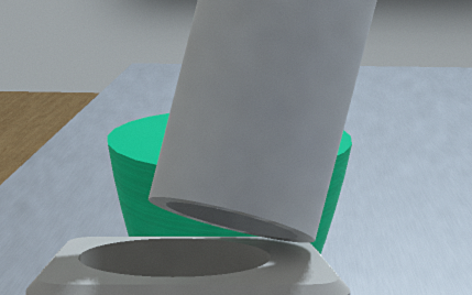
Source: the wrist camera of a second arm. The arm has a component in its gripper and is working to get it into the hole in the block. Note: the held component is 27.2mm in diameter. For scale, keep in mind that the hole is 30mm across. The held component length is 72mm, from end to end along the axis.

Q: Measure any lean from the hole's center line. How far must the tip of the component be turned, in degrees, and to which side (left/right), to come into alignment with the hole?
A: 13.9 degrees, right
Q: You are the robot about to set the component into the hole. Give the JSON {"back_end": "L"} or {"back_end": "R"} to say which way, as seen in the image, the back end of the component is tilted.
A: {"back_end": "R"}
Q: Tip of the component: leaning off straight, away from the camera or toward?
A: Toward
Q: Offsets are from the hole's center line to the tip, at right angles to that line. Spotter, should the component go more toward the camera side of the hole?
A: Yes
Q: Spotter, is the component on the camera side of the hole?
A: No
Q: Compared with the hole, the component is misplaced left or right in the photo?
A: Right
